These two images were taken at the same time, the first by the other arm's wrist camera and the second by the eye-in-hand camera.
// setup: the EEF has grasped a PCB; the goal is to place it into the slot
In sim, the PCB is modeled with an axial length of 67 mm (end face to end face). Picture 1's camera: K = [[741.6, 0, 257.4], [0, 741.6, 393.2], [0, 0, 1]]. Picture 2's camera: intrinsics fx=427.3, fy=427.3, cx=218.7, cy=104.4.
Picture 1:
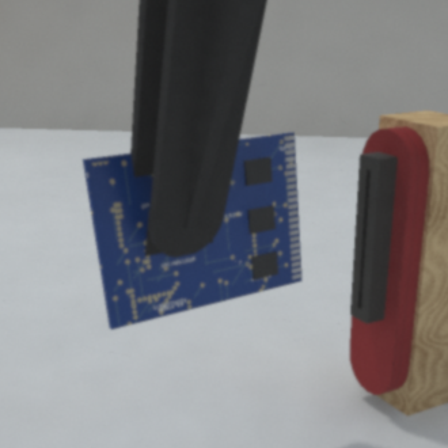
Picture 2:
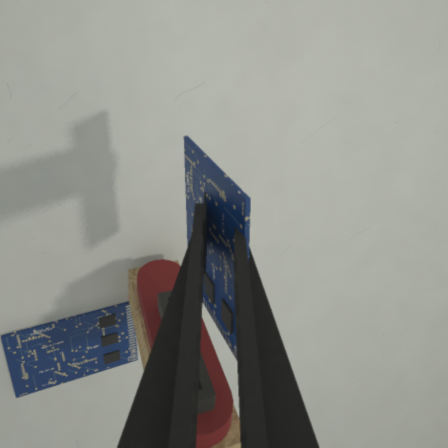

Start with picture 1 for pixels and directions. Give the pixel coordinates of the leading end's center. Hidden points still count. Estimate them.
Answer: (297, 209)
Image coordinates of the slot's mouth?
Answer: (363, 242)
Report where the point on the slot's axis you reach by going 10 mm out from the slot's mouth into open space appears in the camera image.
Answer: (338, 247)
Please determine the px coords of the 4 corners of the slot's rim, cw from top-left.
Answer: (366, 169), (370, 170), (361, 309), (357, 307)
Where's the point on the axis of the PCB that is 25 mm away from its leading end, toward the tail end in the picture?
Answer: (229, 222)
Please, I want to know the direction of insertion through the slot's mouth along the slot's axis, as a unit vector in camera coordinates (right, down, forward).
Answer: [0.86, -0.24, 0.44]
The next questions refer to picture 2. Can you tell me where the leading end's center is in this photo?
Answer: (213, 317)
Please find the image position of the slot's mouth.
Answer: (183, 338)
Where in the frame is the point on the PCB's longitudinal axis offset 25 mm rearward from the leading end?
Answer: (213, 265)
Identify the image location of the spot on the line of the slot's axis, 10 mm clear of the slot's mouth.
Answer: (184, 319)
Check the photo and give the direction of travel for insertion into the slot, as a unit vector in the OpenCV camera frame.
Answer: [-0.07, 0.94, 0.34]
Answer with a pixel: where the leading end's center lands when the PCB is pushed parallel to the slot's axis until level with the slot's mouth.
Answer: (210, 358)
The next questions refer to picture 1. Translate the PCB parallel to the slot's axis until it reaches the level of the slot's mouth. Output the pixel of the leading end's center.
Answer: (351, 200)
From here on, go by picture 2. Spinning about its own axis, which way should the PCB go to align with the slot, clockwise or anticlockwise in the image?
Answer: It should go clockwise.
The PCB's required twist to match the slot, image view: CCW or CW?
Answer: CW
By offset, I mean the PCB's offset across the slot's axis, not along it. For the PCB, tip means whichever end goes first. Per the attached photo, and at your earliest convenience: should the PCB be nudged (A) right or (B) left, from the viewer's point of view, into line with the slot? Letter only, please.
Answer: B
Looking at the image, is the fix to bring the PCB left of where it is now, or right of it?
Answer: The fix is to bring it left.
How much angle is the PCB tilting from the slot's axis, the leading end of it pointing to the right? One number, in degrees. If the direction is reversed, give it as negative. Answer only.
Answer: 4
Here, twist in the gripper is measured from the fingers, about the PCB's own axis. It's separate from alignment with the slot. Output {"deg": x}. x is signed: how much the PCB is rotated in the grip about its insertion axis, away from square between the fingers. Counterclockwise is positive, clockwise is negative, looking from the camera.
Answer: {"deg": 27}
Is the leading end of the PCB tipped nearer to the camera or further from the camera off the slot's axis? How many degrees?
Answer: 1° further
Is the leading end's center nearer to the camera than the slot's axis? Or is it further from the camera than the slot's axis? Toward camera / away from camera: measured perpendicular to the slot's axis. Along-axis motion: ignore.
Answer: Nearer
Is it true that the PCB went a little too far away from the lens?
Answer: No
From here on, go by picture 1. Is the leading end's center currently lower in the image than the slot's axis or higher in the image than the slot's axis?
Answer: Higher
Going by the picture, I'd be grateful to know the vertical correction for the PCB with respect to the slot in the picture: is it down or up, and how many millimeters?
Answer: Down, 13.7 mm
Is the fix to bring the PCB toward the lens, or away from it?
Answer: Toward the lens, 3.4 mm.
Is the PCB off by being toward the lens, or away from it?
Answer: Away from the lens, 3.4 mm.
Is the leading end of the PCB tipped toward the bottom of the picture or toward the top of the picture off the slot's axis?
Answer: Up
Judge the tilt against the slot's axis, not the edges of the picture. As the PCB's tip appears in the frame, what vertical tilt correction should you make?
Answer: Tip tilted down
